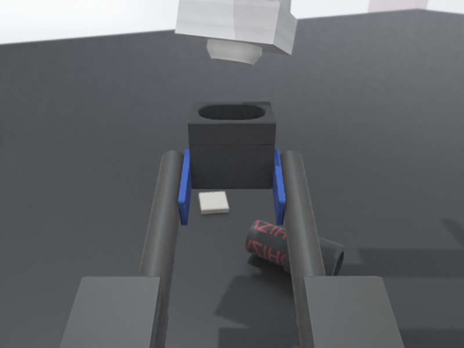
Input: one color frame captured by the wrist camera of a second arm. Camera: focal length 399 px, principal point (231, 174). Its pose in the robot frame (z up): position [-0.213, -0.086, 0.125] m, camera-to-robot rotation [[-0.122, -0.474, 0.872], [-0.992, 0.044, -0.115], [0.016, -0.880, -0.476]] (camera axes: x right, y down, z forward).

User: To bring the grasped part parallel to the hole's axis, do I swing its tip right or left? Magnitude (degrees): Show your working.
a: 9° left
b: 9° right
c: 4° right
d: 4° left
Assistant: Tip at (232, 61)
10 mm back along its center line: (236, 34)
If it were straight, that would be at (232, 33)
The difference has a component of 4.4 px right
At about 2.72 px/mm, that's 4.4 / 2.72 = 1.6 mm
Its back end leans asin(1.6 / 10) = 9° that way, so its tip points left
Final answer: b
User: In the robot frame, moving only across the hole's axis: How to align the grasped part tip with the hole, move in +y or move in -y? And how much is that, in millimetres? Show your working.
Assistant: Move right ≈ -0.1 mm, along [-0.12, -0.99, 0.02]
Move away from the camera ≈ -26.4 mm, along [0.99, -0.12, 0.00]
y: -0.1 × -0.99 + -26.4 × -0.12 = 3.3 mm
Final answer: 3.3 mm +y
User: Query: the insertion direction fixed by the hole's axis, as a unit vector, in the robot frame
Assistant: [0.00, -0.02, -1.00]
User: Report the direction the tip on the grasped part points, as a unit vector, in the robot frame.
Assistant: [-0.27, 0.18, -0.95]
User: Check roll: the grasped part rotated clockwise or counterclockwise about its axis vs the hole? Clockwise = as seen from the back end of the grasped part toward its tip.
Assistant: Clockwise
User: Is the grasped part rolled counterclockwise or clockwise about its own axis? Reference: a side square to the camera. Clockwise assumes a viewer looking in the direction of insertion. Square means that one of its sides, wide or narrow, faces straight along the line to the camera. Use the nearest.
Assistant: Clockwise
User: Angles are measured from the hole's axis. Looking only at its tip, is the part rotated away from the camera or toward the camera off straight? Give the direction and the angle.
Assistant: Toward the camera, 17°
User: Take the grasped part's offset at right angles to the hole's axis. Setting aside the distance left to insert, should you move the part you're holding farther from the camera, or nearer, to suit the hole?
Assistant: Nearer
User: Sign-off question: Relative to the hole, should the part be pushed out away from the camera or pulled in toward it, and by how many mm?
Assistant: In toward the camera, 26.4 mm
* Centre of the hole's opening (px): (231, 111)
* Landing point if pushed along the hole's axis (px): (232, 88)
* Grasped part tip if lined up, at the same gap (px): (231, 80)
